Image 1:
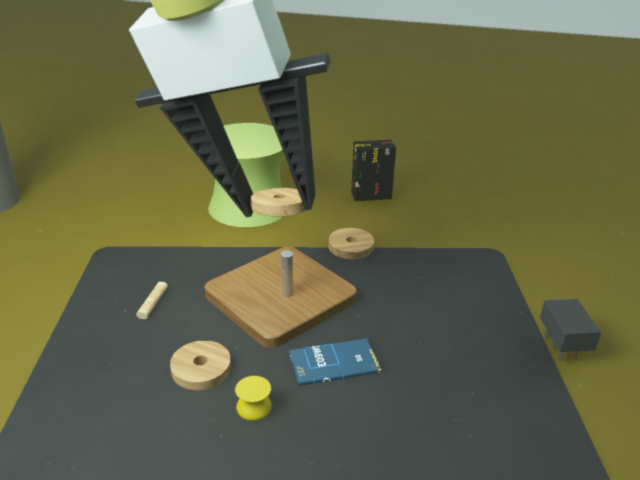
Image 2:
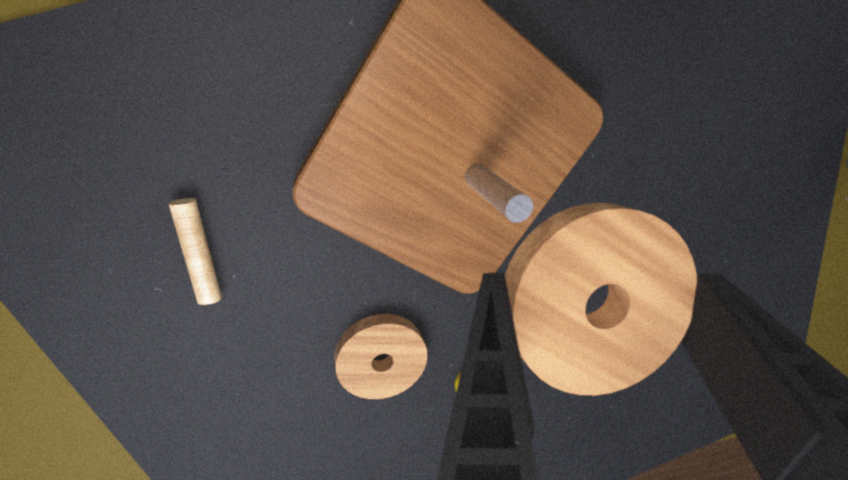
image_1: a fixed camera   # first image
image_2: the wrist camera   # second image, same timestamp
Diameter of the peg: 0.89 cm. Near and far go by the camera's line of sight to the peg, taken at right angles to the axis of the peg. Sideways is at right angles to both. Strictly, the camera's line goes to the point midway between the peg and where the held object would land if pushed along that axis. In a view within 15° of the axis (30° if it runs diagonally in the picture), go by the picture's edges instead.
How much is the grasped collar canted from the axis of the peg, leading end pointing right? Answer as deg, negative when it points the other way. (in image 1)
+1.1
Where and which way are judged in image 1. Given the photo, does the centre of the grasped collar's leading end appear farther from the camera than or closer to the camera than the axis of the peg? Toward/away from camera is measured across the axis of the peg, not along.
closer
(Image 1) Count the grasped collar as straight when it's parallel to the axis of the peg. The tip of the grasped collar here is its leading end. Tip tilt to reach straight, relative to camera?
11.2° away from the camera.
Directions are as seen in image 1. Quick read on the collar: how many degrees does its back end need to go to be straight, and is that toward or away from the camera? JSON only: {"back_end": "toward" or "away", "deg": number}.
{"back_end": "toward", "deg": 11.2}
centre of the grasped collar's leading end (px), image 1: [280, 207]
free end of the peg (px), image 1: [286, 253]
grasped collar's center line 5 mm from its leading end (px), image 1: [280, 200]
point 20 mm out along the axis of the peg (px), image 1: [286, 230]
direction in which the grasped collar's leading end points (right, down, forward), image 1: [0.02, 0.93, 0.37]
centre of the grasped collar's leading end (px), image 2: [587, 293]
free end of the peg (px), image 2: [519, 208]
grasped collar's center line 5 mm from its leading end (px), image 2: [600, 301]
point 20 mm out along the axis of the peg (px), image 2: [552, 234]
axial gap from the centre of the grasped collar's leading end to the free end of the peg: 0.042 m
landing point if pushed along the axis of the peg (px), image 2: [509, 223]
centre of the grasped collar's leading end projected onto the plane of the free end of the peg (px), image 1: [281, 256]
